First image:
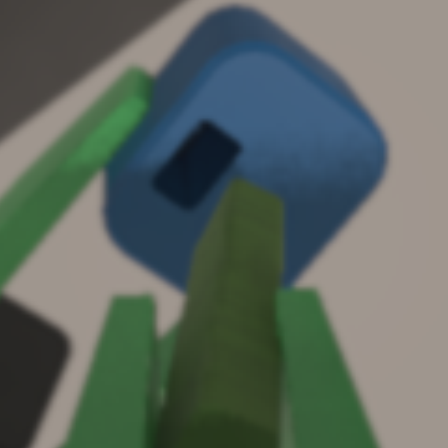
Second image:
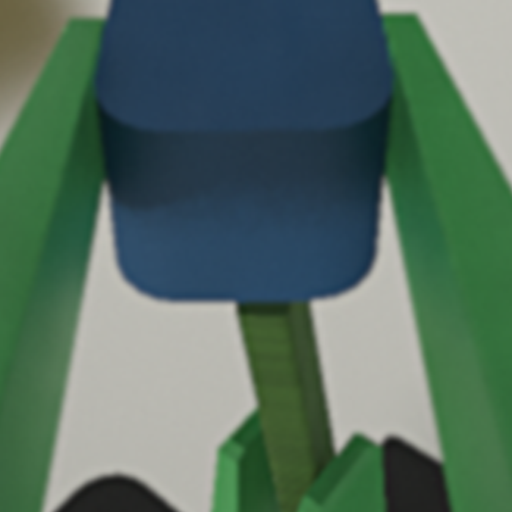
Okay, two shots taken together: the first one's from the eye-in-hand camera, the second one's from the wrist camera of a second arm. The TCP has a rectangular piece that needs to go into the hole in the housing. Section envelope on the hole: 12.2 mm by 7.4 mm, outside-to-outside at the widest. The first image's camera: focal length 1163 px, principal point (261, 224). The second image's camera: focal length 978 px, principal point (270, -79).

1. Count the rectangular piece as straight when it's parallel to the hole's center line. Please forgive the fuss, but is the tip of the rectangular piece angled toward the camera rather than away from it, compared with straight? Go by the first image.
No
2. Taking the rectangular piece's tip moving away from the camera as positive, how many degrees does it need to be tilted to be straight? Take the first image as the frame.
-4°
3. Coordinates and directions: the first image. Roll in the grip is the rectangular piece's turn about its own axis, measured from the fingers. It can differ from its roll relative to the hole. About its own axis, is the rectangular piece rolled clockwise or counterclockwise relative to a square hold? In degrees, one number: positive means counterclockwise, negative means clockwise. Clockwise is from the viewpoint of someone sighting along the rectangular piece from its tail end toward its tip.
-28
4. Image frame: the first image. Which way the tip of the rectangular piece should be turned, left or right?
It should be turned to the left.
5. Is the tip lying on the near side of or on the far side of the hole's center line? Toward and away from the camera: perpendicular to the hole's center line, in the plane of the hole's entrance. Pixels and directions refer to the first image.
far side
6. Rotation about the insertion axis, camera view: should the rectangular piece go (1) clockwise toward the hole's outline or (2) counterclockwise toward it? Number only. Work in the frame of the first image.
1
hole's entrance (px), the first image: (196, 165)
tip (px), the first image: (238, 229)
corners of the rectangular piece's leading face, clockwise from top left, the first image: (233, 174), (286, 200), (242, 282), (190, 257)
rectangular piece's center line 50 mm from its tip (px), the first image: (214, 431)
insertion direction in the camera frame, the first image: [-0.12, -0.36, 0.92]
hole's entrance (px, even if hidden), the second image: (308, 190)
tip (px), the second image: (269, 277)
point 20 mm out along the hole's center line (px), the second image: (305, 296)
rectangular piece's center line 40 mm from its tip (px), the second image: (304, 458)
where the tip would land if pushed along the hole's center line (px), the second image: (269, 189)
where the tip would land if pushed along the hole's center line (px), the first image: (226, 183)
